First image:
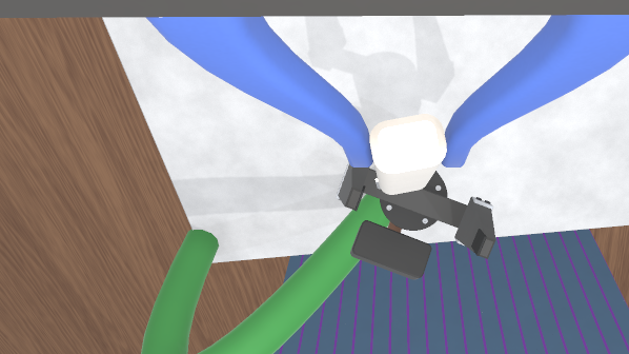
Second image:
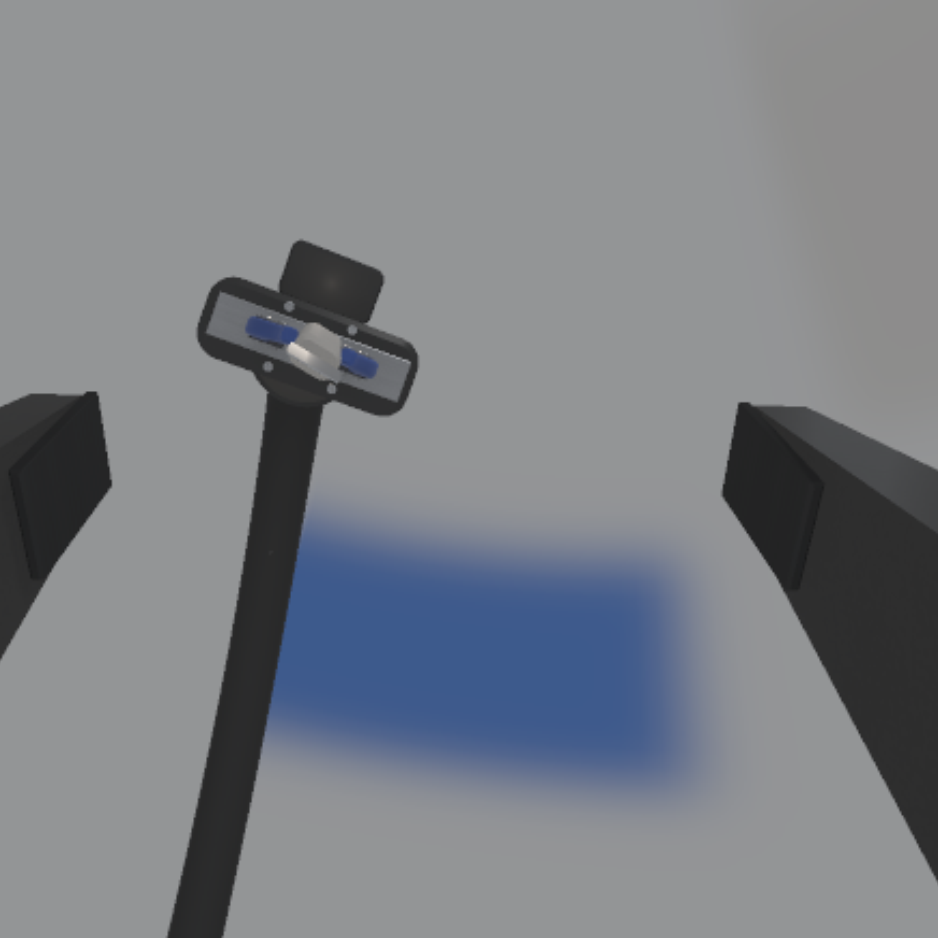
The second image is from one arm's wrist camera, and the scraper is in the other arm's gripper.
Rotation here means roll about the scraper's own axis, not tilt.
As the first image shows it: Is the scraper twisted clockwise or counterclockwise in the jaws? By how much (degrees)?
11° counterclockwise

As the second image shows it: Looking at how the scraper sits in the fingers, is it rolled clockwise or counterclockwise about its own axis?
Clockwise

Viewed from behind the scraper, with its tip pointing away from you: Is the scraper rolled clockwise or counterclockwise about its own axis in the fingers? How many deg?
11° counterclockwise
